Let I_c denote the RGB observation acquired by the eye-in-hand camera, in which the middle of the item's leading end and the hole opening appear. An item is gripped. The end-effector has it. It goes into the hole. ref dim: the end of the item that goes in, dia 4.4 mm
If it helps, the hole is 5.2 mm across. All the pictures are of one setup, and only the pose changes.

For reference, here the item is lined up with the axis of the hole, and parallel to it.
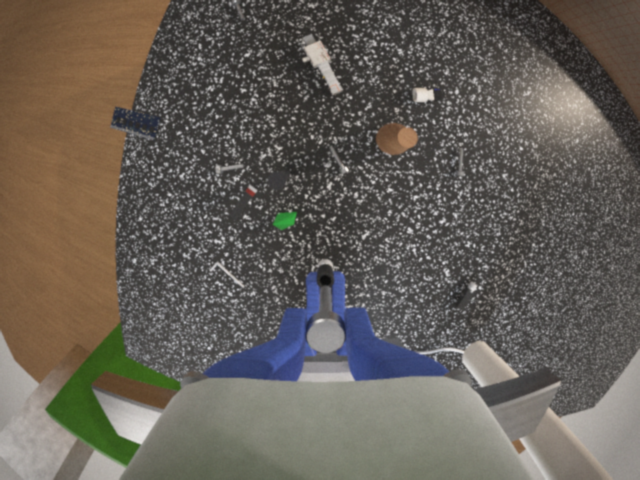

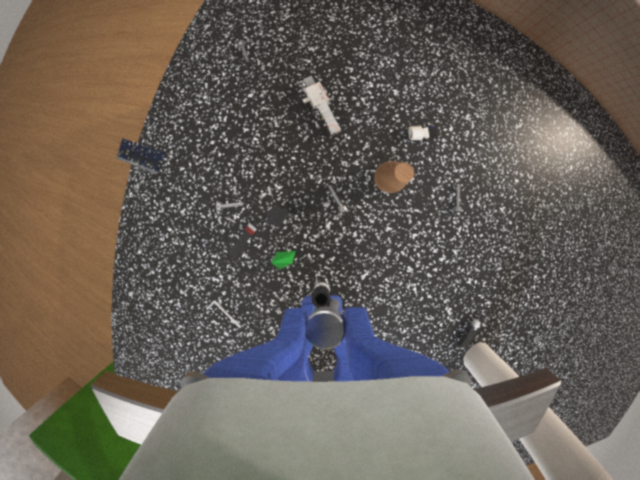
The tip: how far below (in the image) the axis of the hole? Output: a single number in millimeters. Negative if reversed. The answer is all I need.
0.6

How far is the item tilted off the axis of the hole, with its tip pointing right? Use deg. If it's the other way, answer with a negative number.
6

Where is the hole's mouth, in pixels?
x=321, y=299

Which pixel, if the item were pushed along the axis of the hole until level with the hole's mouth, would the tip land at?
x=333, y=301

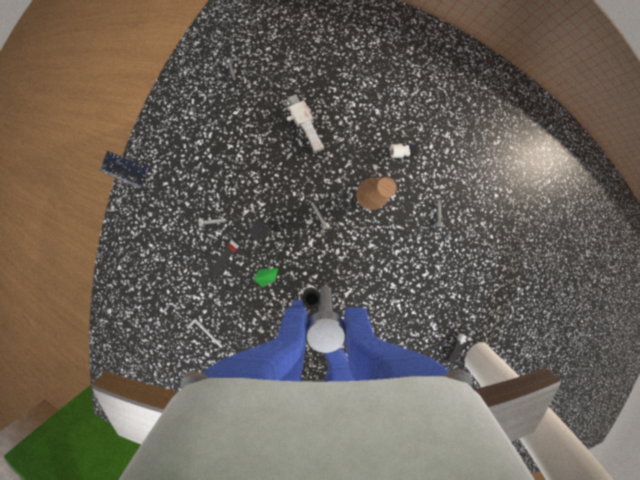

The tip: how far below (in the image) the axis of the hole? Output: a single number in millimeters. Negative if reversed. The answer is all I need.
-3.5

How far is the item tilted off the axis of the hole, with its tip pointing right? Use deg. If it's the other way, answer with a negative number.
4

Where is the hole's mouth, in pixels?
x=311, y=299

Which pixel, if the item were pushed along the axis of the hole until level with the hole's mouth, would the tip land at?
x=325, y=290
